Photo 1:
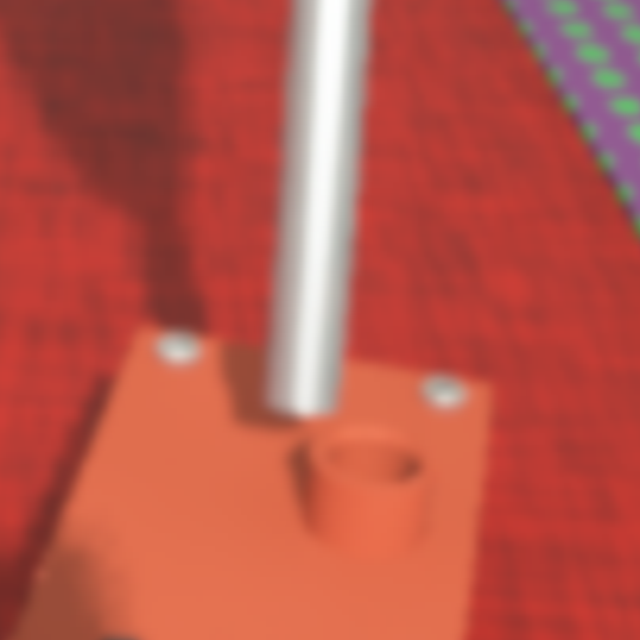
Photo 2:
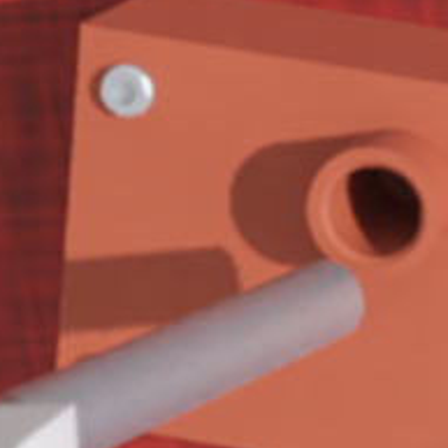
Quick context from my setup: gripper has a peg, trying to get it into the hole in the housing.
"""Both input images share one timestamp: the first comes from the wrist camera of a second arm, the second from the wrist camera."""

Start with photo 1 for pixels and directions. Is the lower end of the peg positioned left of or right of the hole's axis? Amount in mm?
left, 7.9 mm
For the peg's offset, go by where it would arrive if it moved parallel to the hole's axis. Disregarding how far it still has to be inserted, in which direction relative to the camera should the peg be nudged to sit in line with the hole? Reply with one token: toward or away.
toward
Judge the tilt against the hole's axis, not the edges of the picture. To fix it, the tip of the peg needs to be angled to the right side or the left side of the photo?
It needs to be angled to the left side.
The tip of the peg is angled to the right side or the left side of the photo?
It is angled to the right side.
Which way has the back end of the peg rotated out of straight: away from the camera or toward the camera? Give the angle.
Away from the camera, 21°
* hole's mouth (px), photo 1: (374, 456)
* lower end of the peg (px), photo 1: (300, 405)
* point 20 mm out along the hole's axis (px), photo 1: (399, 277)
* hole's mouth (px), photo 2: (373, 213)
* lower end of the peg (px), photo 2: (329, 298)
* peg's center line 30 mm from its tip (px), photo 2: (114, 395)
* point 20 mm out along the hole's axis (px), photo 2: (315, 273)
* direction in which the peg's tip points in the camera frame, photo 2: [0.46, -0.23, 0.86]
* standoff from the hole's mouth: 2.8 mm
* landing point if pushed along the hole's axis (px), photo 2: (337, 289)
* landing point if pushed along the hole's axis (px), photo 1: (297, 429)
